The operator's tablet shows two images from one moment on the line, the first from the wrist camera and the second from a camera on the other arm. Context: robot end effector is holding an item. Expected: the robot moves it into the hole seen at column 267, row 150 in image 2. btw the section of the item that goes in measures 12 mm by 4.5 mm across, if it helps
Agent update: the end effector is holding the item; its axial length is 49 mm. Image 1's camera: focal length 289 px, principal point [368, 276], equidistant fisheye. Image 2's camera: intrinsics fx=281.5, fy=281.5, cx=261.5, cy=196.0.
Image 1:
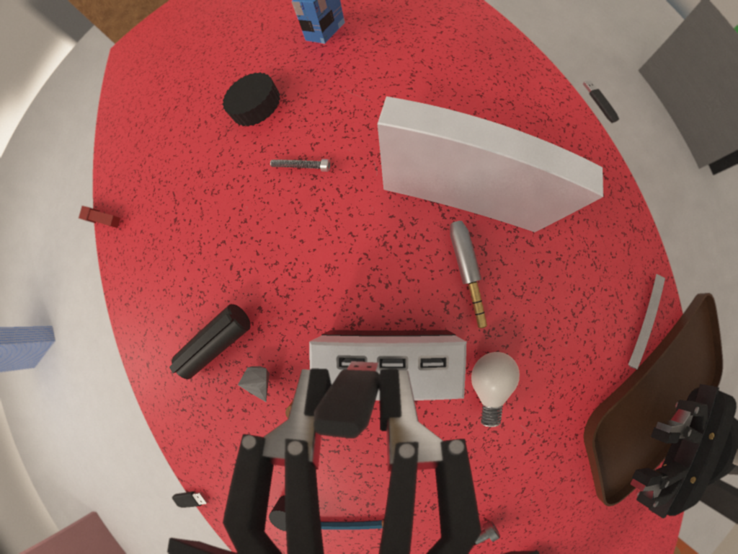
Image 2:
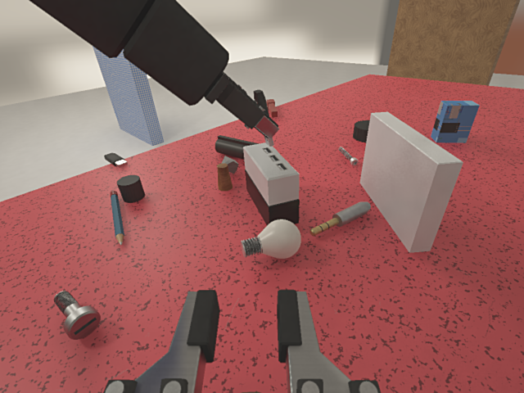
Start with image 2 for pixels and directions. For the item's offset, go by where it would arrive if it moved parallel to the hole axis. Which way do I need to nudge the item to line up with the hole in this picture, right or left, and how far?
Left, 2.7 mm

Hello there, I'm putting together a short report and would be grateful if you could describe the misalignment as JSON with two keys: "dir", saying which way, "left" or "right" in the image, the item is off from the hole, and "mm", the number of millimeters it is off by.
{"dir": "right", "mm": 2.7}

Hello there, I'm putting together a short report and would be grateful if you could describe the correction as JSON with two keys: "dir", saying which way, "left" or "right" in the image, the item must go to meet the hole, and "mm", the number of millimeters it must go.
{"dir": "left", "mm": 2.7}

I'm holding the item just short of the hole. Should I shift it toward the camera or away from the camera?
I should shift it away from the camera.

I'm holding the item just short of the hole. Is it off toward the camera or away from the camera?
It's off toward the camera.

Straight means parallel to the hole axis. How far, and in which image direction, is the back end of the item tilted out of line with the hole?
9.8° to the left

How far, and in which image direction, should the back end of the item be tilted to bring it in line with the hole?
9.8° to the right

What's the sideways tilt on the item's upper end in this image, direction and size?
Left, 9.8°
